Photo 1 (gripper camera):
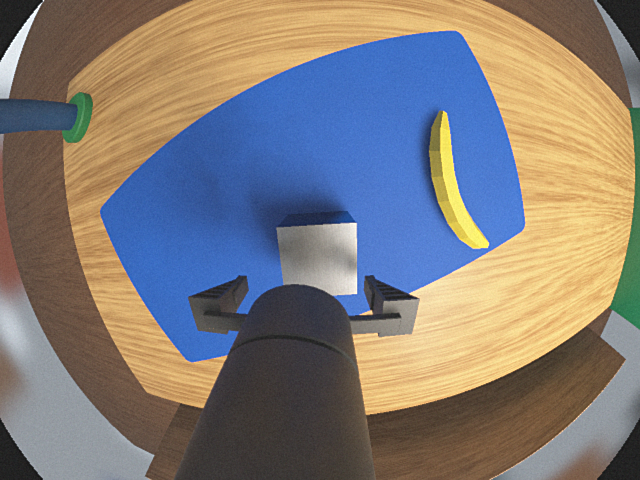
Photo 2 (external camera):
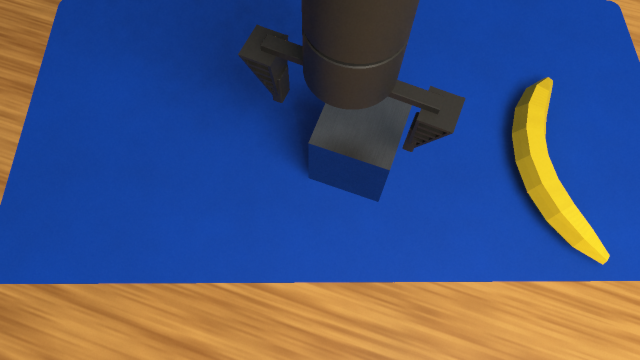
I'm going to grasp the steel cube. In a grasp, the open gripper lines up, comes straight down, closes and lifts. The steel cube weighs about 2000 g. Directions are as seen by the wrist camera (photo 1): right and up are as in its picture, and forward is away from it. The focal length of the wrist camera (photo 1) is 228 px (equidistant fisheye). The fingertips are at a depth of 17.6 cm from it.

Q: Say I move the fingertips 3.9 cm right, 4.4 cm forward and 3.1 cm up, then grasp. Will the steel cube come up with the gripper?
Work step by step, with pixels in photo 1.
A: Open fingertips: (300, 244) and (394, 243)
Their height above the table: 2.9 cm
Way in: a finger hits the steel cube at (294, 249).
Answer: No.
